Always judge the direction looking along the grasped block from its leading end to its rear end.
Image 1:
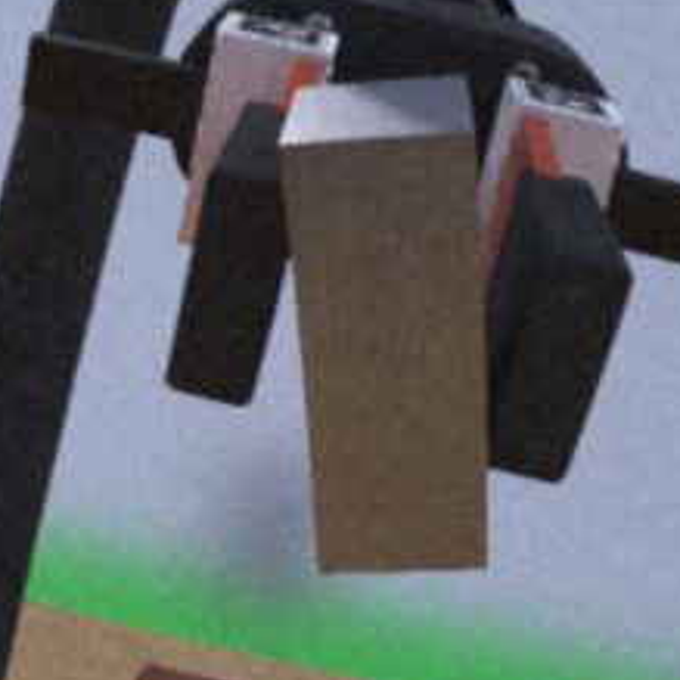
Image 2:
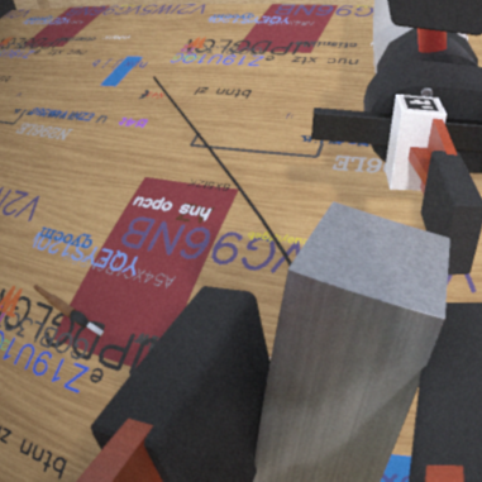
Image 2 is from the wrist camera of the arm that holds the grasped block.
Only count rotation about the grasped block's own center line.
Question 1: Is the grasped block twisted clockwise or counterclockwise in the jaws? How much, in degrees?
counterclockwise, 18°
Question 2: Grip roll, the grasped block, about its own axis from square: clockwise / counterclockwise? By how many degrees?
counterclockwise, 18°
